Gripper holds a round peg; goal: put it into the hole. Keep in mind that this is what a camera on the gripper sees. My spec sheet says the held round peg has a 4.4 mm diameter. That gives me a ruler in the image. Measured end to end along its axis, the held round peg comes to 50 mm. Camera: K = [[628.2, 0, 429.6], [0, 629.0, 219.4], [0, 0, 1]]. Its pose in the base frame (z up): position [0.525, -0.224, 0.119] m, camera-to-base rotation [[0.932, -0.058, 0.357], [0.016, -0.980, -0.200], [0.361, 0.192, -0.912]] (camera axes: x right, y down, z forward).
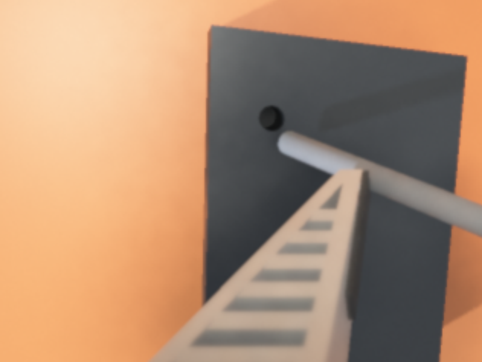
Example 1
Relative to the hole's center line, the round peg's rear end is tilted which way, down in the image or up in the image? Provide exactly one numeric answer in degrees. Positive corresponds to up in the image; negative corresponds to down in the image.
-11

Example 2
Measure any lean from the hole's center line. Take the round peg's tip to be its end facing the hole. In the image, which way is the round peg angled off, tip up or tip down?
Tip up

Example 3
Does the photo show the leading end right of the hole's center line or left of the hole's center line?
right

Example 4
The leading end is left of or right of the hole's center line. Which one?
right

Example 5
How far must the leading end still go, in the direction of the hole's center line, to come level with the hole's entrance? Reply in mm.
Unclear from nearly end-on: roughly 0 to 9 mm. A side view would help.

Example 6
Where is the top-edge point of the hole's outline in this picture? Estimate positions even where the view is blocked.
[271, 105]

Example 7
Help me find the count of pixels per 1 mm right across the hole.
5.3

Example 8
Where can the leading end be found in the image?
[286, 142]

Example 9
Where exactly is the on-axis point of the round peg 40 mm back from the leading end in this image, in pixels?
[449, 207]

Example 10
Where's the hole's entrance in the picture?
[271, 118]

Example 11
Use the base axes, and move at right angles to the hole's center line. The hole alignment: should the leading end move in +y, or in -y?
+y

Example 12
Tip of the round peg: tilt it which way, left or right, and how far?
28° to the right

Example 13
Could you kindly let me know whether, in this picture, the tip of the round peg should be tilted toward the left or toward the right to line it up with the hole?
The tip should be tilted toward the right.

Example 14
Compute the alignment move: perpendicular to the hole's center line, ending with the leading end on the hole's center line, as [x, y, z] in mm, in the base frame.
[-2.0, 4.1, 0.0]

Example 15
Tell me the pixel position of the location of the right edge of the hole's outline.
[284, 118]

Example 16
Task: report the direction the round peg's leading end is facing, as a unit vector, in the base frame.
[-0.46, 0.18, -0.87]

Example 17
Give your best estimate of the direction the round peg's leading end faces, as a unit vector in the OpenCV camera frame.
[-0.74, -0.32, 0.59]

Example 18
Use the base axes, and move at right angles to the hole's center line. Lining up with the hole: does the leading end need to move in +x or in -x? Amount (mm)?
-x, 2 mm

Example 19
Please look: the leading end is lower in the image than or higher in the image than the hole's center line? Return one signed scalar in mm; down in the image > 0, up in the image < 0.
4

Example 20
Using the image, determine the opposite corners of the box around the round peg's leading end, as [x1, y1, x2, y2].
[279, 132, 294, 151]

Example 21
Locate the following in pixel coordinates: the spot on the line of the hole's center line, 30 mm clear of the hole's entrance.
[298, 127]

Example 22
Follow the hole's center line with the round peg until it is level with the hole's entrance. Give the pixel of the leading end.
[283, 140]

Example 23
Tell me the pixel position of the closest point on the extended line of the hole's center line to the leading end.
[275, 119]

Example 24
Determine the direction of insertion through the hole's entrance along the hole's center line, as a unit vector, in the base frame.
[0.00, 0.00, -1.00]
